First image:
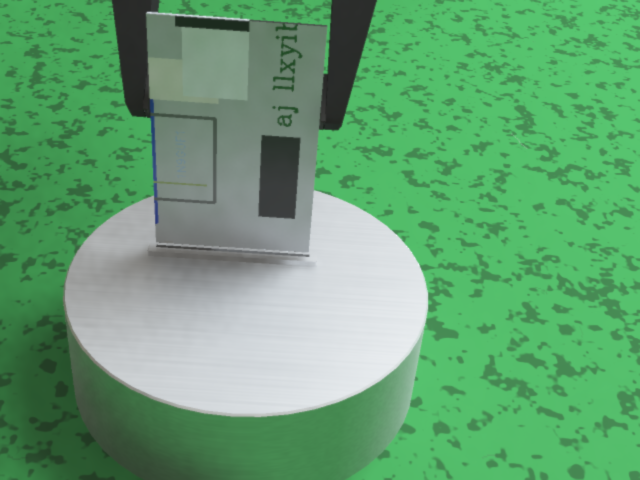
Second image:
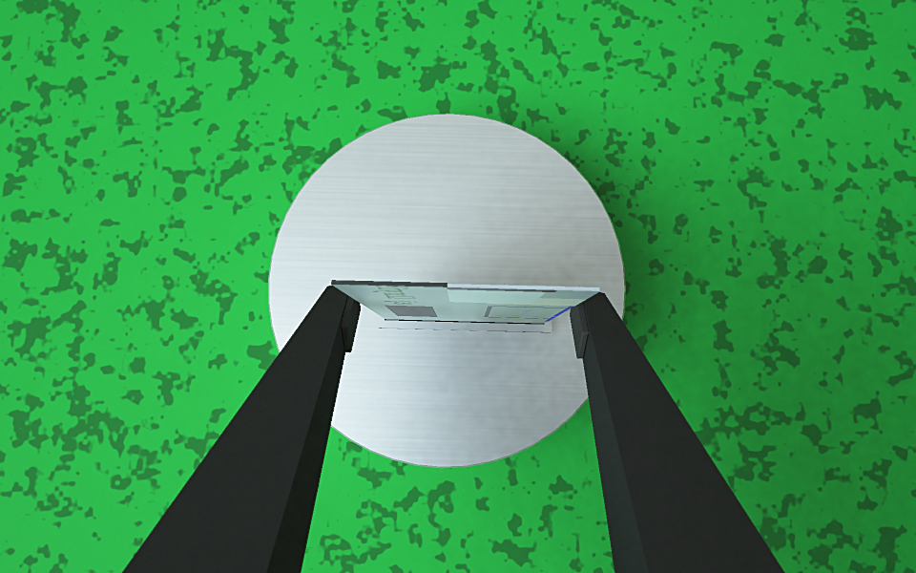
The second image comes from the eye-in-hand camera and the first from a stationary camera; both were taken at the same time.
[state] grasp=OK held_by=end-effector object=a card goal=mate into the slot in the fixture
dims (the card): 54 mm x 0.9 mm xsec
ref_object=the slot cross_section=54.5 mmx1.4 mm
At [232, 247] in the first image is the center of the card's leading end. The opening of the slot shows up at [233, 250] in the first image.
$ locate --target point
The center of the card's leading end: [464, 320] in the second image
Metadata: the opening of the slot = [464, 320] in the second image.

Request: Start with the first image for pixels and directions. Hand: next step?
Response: It's lined up and straight, so guide it straight in.
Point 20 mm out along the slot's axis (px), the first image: [234, 204]
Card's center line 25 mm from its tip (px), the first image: [233, 188]
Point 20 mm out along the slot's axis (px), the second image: [464, 315]
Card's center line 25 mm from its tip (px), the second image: [465, 313]
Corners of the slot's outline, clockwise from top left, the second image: [387, 316], [541, 320], [541, 324], [387, 320]
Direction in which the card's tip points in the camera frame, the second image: [0.01, 0.13, 0.99]
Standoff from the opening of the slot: 1.6 mm
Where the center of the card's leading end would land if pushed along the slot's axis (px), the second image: [464, 320]
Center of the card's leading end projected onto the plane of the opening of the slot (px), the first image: [232, 250]
